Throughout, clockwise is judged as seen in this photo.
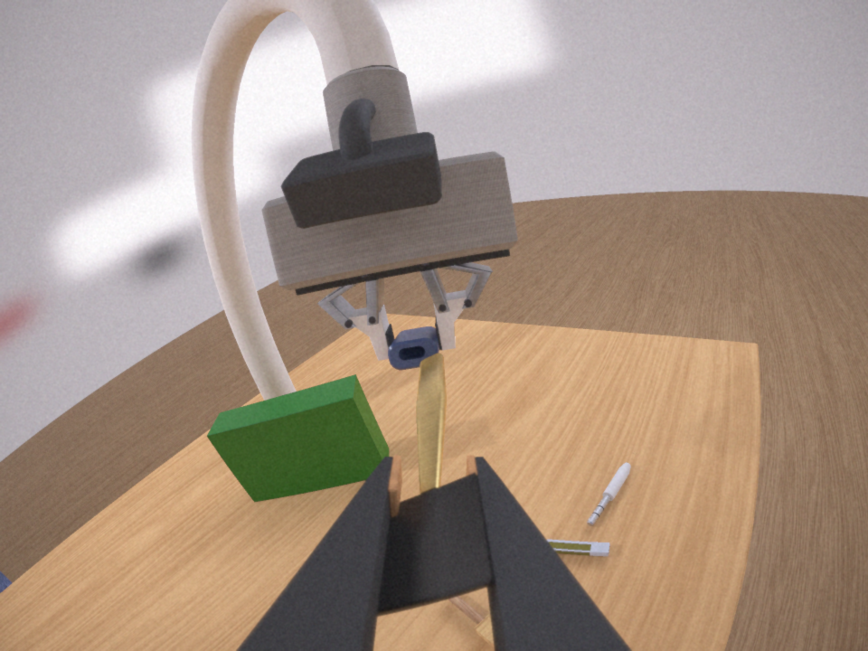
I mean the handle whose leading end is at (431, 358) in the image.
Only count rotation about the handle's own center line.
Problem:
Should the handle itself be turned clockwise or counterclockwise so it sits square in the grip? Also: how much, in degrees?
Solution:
27 degrees clockwise
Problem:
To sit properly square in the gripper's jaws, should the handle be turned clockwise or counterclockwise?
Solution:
Clockwise
